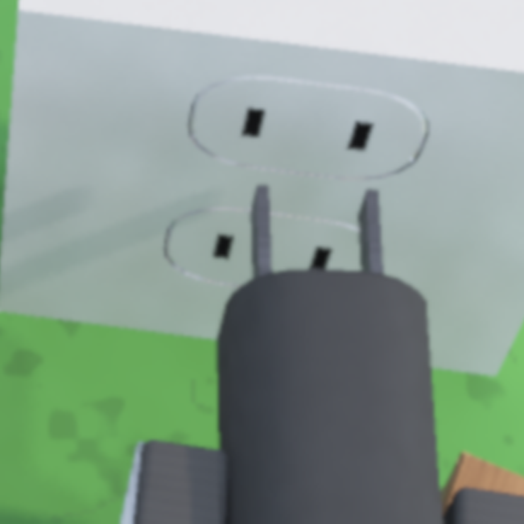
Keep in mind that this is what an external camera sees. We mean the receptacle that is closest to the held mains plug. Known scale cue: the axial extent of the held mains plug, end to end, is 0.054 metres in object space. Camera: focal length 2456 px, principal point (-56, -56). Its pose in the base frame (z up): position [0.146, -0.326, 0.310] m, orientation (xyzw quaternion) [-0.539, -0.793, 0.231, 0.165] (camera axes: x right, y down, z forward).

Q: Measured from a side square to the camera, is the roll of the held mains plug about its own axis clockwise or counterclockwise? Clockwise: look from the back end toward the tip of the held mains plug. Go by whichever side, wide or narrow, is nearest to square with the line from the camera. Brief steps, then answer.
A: Across its tip, its midline runs from (253, 195) to (374, 200)
Square to the camera, that would run from (252, 199) to (375, 195)
So it's rolled about 9° clockwise
So: Clockwise

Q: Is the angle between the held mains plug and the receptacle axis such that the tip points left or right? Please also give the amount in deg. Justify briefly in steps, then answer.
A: Tip at (313, 197)
30 mm back along its center line: (324, 440)
If it were straight, that would be at (299, 437)
The difference has a component of 25.7 px right
At about 9.15 px/mm, that's 25.7 / 9.15 = 2.8 mm
Its back end leans asin(2.8 / 30) = 5° that way, so its tip points left
So: 5 deg left

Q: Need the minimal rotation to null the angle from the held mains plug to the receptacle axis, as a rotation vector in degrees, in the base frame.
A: [0, 0, -5]

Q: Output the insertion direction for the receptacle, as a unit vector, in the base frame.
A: [-0.97, -0.24, 0.00]

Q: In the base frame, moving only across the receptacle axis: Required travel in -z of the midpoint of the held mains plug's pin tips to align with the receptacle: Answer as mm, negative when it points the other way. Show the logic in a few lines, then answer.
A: Move right ≈ -1.3 mm, along [-0.23, 0.97, 0.11]
Move away from the camera ≈ -1.4 mm, along [-0.03, 0.10, -0.99]
z: -1.3 × 0.11 + -1.4 × -0.99 = 1.2 mm
So: -1.2

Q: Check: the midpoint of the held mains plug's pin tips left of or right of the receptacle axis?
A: Right

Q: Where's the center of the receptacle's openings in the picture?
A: (306, 129)

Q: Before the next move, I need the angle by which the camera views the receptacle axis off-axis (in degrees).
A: 61

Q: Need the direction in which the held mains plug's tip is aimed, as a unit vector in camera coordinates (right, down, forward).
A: [0.04, -0.84, 0.54]

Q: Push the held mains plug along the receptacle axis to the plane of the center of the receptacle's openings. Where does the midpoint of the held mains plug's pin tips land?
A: (317, 136)
